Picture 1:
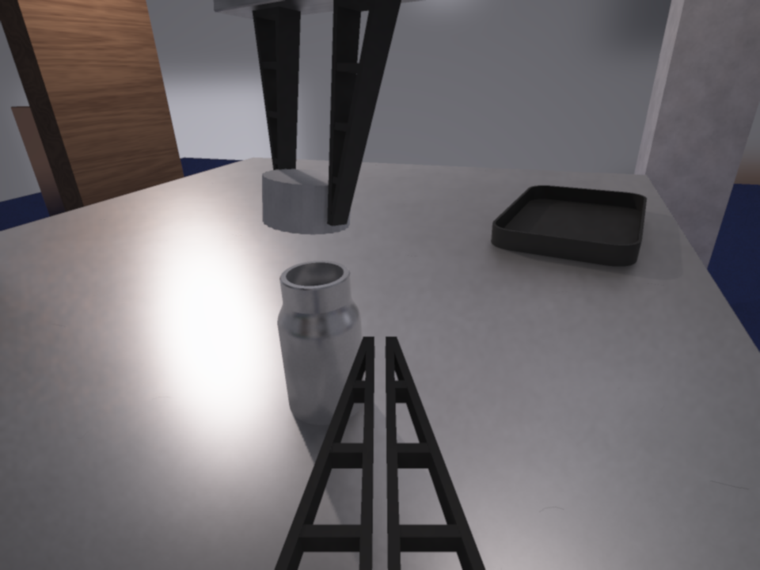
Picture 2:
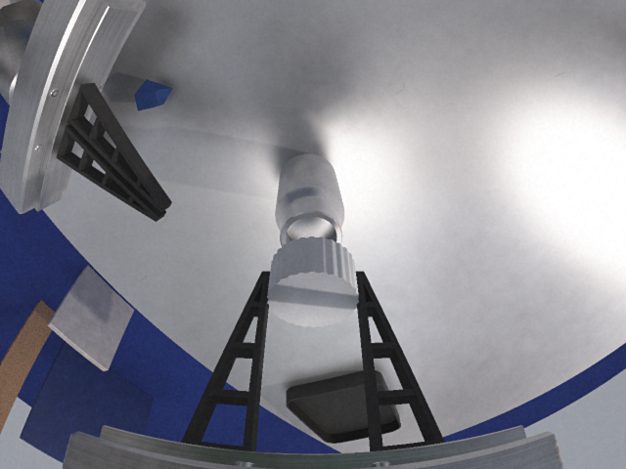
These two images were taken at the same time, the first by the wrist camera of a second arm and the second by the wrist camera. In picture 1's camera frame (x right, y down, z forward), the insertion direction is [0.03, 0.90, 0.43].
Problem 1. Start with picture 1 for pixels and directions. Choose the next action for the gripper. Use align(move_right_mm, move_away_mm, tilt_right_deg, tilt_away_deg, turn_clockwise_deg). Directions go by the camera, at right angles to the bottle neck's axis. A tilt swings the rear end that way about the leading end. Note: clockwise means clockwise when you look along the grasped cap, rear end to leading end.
align(1.3, 0.8, -7, -2, 0)
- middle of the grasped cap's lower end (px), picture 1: (306, 222)
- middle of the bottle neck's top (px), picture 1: (315, 273)
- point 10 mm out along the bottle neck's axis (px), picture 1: (312, 252)
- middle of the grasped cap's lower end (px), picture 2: (312, 267)
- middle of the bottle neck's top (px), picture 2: (311, 238)
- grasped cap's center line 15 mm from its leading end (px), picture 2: (312, 295)
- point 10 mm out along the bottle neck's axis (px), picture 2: (311, 251)
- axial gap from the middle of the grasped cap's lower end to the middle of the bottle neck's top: 24.1 mm
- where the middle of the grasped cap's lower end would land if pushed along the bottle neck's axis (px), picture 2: (311, 236)
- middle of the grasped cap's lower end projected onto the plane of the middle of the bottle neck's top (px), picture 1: (312, 274)
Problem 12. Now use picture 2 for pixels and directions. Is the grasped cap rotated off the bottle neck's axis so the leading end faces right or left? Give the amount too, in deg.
right, 2.3°
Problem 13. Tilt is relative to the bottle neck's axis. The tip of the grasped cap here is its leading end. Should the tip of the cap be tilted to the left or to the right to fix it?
The tip should be tilted to the left.
